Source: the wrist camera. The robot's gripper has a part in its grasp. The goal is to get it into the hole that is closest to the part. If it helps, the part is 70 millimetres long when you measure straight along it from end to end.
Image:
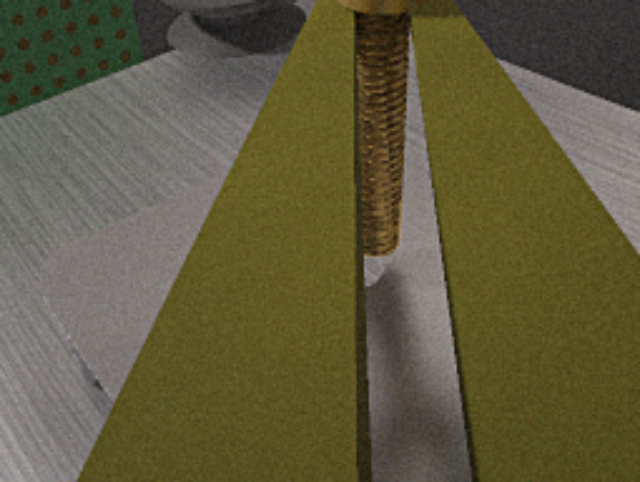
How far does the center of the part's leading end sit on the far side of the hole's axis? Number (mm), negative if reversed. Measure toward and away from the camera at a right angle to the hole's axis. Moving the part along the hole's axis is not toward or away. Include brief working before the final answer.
Lower end at (373, 242), hole at (355, 269)
Gap along the axis ≈ 6.3 mm
Pushed straight in, it lands at (375, 262)
Its miss has a component of 5.1 px further from the camera
Scale that way ≈ 2.88 px/mm
Offset = 5.1 / 2.88 = 1.8 mm
Answer: +1.8
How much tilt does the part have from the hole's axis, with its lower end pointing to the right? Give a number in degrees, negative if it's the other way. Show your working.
Lower end at (373, 242)
50 mm back along its center line: (380, 44)
If it were straight, that would be at (354, 46)
The difference has a component of 25.6 px to the right
At about 5.12 px/mm, that's 25.6 / 5.12 = 5.0 mm
Its back end leans asin(5.0 / 50) = 6° that way, so its lower end points to the left
Answer: -6
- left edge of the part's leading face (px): (348, 243)
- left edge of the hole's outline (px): (326, 272)
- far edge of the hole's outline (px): (353, 251)
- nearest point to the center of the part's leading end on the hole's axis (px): (352, 249)
